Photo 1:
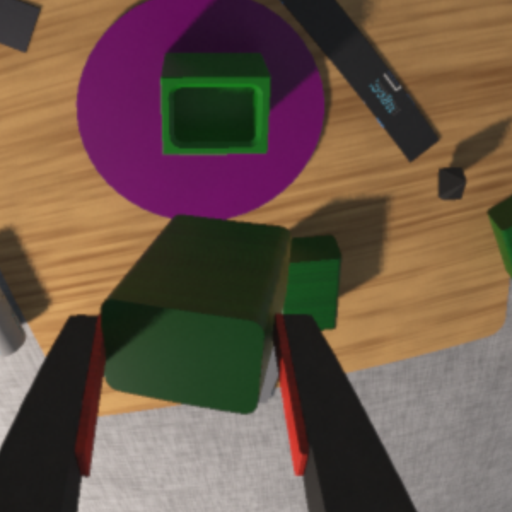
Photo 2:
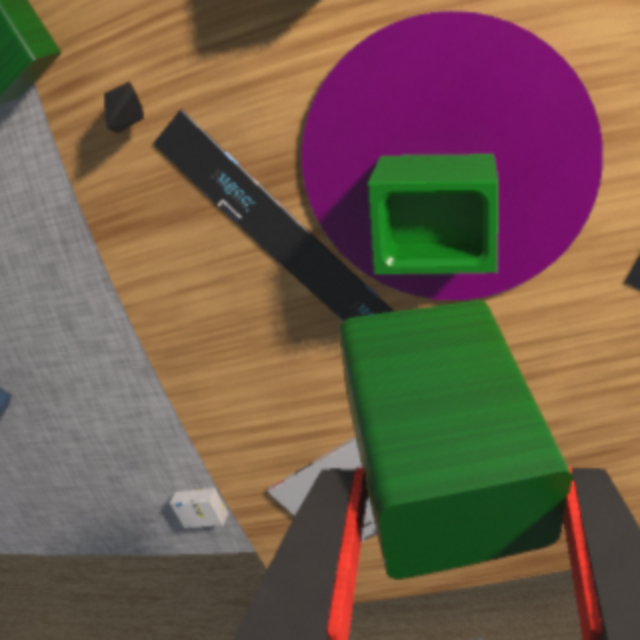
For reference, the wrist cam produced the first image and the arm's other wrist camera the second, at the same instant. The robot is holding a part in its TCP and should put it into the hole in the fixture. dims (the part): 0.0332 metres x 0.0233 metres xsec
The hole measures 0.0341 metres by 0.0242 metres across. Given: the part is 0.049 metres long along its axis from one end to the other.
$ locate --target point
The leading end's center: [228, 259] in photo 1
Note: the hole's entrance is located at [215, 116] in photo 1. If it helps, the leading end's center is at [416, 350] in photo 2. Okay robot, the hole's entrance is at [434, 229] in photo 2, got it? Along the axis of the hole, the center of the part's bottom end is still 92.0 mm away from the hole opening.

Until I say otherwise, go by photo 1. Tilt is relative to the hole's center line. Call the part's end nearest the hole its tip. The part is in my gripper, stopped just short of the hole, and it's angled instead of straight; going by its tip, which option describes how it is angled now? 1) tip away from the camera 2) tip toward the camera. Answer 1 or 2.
1

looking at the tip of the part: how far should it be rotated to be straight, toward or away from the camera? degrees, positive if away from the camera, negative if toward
-11.6°

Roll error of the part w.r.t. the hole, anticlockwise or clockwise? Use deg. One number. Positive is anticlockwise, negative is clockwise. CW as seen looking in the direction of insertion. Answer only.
-0.9

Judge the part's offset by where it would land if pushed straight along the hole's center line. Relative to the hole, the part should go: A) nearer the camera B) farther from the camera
A

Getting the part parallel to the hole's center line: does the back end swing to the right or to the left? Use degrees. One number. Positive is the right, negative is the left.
13.8

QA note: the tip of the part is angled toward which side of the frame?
Right
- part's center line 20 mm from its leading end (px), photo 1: [211, 293]
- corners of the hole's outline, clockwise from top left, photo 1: [173, 88], [258, 88], [256, 143], [174, 144]
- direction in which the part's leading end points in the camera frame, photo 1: [0.21, -0.30, 0.93]
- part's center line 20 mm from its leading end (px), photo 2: [437, 413]
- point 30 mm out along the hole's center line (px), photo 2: [430, 263]
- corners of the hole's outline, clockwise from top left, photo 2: [383, 197], [483, 195], [483, 260], [386, 262]
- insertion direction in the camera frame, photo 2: [-0.05, -0.47, 0.88]
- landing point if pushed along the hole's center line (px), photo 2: [433, 213]
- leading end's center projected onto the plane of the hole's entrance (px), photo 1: [215, 130]
